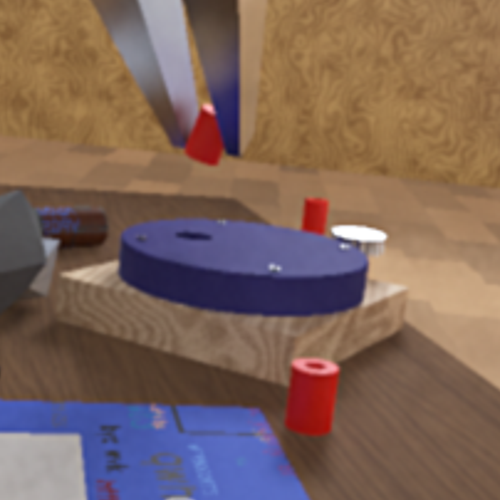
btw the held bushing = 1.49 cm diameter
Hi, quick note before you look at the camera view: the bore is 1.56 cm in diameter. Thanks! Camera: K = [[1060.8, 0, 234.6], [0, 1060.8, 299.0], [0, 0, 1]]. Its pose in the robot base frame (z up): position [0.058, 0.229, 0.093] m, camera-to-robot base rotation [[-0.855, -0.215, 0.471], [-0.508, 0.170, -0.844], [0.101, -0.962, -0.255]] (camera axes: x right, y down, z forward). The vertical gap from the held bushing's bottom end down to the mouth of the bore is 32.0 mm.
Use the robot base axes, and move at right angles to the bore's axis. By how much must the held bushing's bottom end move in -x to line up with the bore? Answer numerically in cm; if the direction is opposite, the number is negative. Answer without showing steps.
0.05

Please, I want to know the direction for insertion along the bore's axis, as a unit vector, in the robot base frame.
[0.00, 0.00, -1.00]

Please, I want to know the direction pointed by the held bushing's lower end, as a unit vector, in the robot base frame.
[0.28, 0.06, -0.96]

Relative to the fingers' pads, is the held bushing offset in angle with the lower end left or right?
Left

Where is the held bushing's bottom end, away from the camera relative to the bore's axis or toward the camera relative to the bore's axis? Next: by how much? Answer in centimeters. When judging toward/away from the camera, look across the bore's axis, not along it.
Can't tell exactly from this view: probably between 0.70 cm toward and 1.40 cm away. I'd look again from closer, or from another side.

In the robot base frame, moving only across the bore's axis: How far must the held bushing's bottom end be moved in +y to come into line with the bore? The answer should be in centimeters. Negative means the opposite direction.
0.05

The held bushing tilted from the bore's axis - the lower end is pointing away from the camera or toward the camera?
Away

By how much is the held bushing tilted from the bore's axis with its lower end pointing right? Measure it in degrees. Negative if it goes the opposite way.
-16

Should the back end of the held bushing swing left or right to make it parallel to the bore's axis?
Left

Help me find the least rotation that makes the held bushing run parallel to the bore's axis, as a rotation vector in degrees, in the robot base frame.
[-3, 17, 0]

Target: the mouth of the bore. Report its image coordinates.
(194, 236)

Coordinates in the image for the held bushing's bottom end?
(200, 158)

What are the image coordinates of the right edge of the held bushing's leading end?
(217, 164)

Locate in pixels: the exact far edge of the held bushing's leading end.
(201, 154)

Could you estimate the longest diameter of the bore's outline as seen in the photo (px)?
38 px

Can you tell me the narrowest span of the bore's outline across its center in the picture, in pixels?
8 px

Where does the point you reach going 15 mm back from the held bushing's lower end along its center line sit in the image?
(214, 124)

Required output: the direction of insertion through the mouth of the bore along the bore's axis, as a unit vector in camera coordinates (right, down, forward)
[-0.10, 0.96, 0.25]

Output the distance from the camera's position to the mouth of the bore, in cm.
43.8 cm

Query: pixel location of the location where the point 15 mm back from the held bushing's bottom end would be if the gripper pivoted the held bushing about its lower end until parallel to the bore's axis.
(204, 121)

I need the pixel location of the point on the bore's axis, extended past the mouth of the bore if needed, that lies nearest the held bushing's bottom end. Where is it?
(201, 158)

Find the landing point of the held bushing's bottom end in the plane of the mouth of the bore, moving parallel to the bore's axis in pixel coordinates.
(193, 235)
